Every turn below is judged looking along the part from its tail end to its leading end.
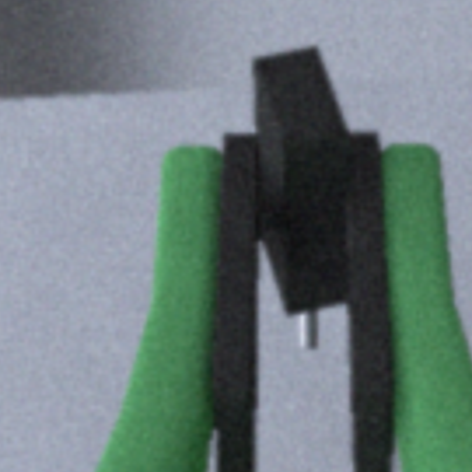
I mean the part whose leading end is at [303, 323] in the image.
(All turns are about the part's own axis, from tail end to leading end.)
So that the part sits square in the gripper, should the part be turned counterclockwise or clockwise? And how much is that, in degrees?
Clockwise, 14 degrees
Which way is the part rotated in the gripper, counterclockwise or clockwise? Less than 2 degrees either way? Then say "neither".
Counterclockwise
